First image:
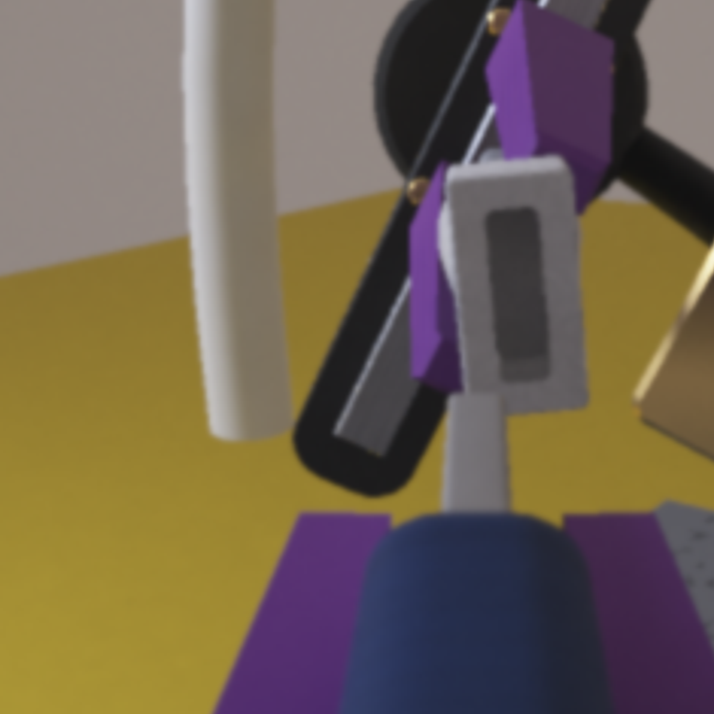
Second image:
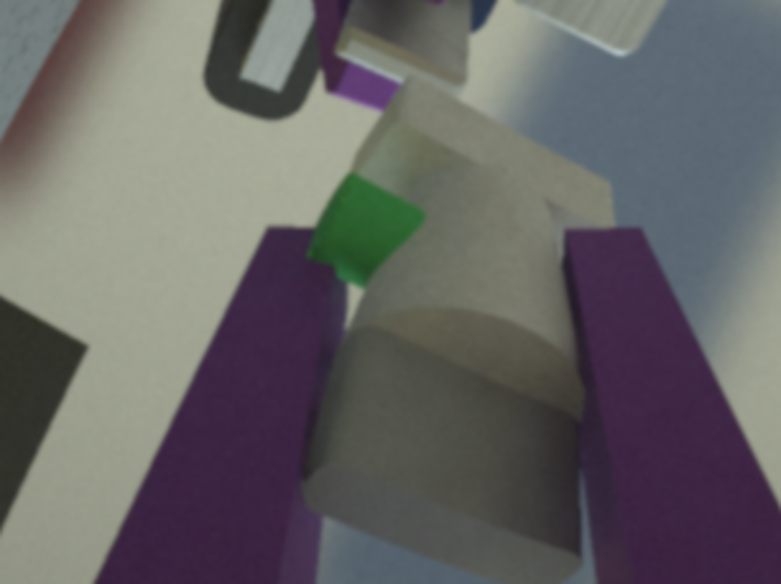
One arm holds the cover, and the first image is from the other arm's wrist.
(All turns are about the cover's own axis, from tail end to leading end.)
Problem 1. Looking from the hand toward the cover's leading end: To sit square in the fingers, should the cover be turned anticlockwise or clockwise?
Anticlockwise
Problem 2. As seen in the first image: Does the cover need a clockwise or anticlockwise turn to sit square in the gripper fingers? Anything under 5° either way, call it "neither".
Clockwise
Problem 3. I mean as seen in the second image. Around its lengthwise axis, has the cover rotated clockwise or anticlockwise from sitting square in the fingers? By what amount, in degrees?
30° clockwise
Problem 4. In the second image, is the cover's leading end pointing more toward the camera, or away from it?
Away
